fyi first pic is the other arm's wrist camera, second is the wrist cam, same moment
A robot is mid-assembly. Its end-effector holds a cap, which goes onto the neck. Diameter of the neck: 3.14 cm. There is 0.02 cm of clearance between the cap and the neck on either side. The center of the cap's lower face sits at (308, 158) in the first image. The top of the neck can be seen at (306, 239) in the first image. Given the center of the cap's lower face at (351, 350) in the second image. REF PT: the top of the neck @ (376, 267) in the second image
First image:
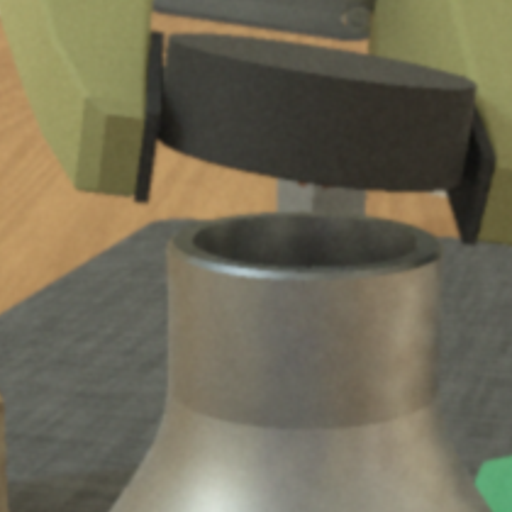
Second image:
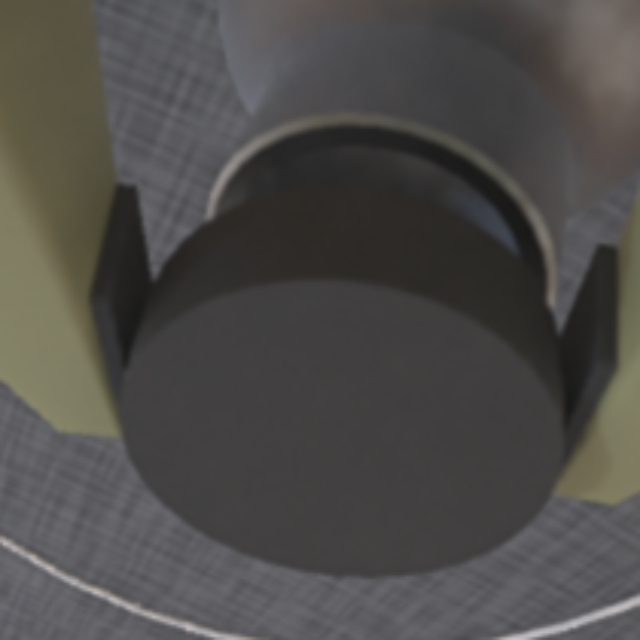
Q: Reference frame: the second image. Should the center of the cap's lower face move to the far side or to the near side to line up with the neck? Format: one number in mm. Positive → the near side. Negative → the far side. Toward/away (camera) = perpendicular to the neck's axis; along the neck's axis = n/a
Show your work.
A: The second image: leading end at (351, 350), neck at (376, 267)
The first image: leading end at (308, 158), neck at (306, 239)
Let g be the gap along the axis, d the offset away from the second image's camera, and s the offset to the right in the second image
s ≈ 0.2 mm
In the second image it looks 7.2 mm out along the axis: 0.66 g + 0.75 d = 7.2
In the first image it looks 9.0 mm out along the axis: 0.97 g - 0.23 d - 0.01 s = 9.0
Solving: g = 9.6 mm, d = 1.2 mm
=> 1.2
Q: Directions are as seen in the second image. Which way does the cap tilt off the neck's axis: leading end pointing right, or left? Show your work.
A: Leading end at (351, 350)
10 mm back along its center line: (340, 439)
If it were straight, that would be at (322, 437)
The difference has a component of 17.4 px right
At about 12.95 px/mm, that's 17.4 / 12.95 = 1.3 mm
Its rear end leans asin(1.3 / 10) = 7° that way, so its leading end points left
=> left
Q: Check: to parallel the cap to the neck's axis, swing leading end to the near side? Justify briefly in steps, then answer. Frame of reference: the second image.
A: If it were straight, the cap would be seen about 46° from end-on
It's seen about 44° from end-on
Its rear end leans 46 - 44 = 2° to the near side, so its leading end points to the far side
=> yes
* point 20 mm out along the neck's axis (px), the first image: (308, 63)
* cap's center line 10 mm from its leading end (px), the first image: (322, 69)
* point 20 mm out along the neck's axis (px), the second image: (322, 431)
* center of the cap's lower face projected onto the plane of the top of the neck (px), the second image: (375, 277)
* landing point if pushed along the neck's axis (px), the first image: (307, 242)
